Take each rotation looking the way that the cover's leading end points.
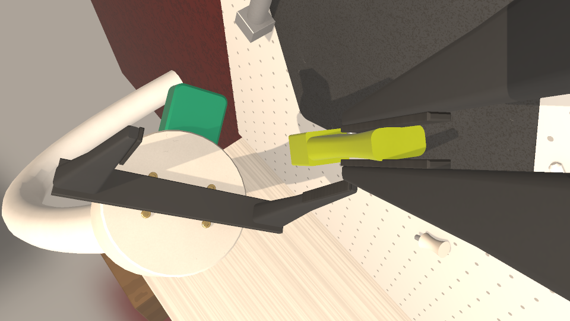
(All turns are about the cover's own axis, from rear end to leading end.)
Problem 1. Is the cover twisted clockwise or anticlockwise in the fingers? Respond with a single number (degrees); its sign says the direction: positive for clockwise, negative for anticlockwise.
-7

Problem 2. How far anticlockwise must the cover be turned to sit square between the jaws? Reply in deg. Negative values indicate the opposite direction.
-7
